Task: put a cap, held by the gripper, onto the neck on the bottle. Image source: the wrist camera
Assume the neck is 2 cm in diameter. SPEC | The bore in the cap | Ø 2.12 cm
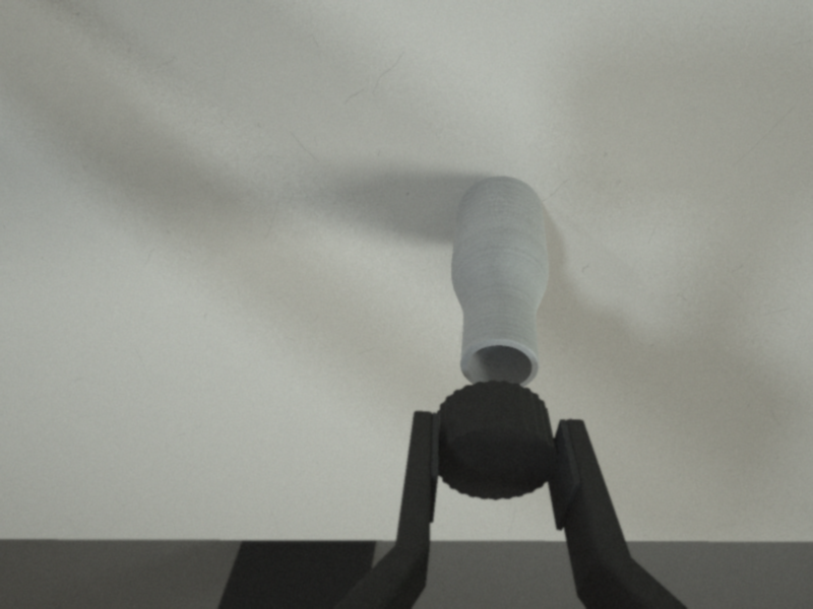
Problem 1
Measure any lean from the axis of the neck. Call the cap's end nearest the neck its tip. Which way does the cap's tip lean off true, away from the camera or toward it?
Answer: Away

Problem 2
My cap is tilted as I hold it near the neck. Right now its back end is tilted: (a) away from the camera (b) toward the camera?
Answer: b

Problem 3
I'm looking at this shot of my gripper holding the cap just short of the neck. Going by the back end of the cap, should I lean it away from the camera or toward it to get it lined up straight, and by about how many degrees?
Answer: Away from the camera, 3°

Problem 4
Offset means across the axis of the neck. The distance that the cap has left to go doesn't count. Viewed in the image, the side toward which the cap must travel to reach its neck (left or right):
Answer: Right

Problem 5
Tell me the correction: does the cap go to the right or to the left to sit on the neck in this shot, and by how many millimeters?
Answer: To the right, 2 millimeters

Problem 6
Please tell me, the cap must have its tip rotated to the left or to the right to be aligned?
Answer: To the right.
